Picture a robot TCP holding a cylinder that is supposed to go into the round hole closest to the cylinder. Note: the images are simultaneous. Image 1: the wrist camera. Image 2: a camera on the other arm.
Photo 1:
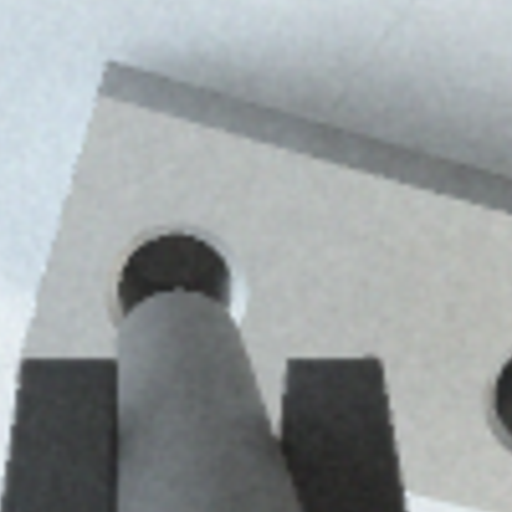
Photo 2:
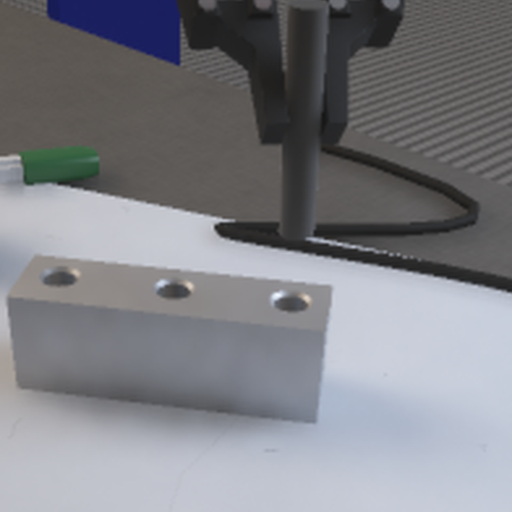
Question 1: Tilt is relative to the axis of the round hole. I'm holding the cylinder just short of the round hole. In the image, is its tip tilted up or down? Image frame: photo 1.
Down
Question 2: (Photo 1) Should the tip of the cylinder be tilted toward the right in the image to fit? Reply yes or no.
yes
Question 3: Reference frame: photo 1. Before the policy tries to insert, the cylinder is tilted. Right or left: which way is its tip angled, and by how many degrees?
Left, 2 degrees
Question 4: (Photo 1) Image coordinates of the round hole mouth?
[175, 293]
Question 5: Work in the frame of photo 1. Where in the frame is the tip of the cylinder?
[179, 353]
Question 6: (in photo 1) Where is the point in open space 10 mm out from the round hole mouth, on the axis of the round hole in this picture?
[177, 316]
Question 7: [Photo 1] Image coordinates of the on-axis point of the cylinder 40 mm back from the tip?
[204, 492]
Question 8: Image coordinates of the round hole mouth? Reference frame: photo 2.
[291, 301]
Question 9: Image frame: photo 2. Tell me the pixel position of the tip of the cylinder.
[296, 232]
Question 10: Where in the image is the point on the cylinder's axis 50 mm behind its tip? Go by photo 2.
[305, 63]
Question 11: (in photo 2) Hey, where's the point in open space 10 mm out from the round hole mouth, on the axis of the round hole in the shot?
[293, 272]
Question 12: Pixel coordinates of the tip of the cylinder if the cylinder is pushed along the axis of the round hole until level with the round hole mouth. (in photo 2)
[291, 301]
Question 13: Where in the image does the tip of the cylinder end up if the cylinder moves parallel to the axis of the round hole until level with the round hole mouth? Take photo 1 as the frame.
[176, 293]
